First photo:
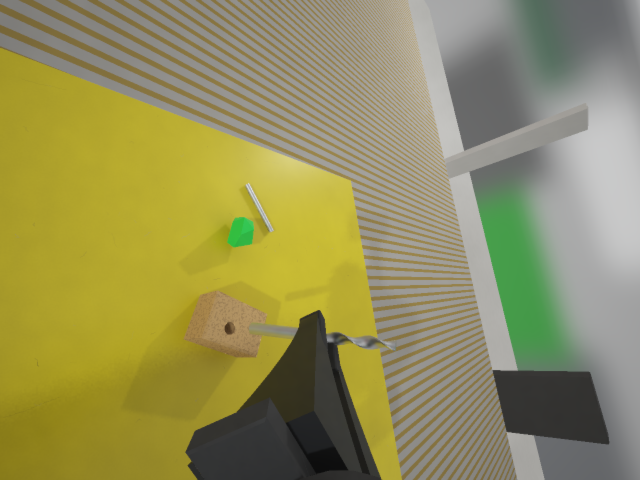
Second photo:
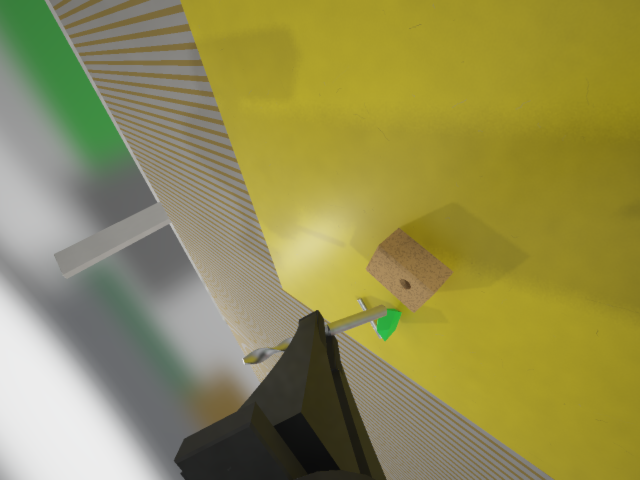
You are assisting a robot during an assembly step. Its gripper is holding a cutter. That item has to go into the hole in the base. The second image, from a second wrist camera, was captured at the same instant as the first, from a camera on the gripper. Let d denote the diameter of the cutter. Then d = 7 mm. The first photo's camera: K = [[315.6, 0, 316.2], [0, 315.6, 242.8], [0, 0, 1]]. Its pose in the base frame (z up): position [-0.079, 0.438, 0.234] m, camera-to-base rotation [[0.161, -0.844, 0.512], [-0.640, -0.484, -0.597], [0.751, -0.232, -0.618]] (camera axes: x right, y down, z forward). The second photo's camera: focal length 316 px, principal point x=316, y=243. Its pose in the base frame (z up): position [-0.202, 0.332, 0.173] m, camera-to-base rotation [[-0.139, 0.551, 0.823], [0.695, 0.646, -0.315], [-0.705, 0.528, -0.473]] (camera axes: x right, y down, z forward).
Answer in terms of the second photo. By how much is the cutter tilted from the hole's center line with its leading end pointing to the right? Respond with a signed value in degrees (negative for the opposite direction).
+22

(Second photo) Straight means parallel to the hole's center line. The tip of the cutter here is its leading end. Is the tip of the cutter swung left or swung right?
It's swung right.

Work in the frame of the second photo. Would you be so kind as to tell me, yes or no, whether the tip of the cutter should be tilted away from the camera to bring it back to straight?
No

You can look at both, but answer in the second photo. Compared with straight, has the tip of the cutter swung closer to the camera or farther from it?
farther

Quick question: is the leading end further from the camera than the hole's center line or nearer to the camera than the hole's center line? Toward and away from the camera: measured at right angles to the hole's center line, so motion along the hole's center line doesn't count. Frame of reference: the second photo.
Nearer

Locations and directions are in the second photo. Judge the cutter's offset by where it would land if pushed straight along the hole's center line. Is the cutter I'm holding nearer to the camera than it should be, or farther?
It's nearer than it should be.

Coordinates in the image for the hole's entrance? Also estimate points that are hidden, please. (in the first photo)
x=230, y=328

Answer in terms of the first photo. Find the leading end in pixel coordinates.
x=251, y=328

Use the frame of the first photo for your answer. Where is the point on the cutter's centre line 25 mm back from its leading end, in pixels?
x=288, y=332

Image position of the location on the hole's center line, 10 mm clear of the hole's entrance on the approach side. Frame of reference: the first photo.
x=239, y=327

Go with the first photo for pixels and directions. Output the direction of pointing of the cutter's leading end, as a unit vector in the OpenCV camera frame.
[-0.93, 0.00, 0.38]

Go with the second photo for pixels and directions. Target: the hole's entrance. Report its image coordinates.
x=404, y=284

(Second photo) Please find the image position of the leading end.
x=384, y=309

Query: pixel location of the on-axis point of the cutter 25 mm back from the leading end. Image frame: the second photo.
x=347, y=323

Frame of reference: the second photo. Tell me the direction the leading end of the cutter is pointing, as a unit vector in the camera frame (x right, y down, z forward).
[0.90, -0.23, 0.36]

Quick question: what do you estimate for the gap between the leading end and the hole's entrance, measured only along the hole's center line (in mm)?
25

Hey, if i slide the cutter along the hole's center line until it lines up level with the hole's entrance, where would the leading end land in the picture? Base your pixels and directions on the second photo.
x=408, y=284

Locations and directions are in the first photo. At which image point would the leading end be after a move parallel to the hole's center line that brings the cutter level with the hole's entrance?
x=227, y=330
